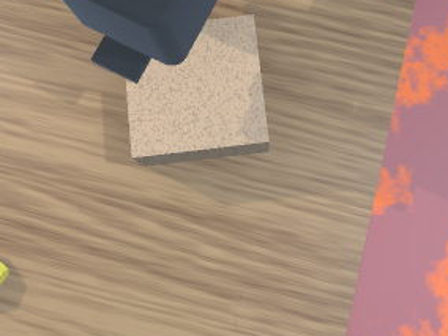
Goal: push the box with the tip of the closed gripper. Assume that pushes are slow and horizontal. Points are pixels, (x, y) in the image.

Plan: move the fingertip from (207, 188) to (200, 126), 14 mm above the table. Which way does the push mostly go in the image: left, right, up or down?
up

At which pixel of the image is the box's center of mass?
(197, 92)

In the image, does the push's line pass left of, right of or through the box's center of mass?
Through it

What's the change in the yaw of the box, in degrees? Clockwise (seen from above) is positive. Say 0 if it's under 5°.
0
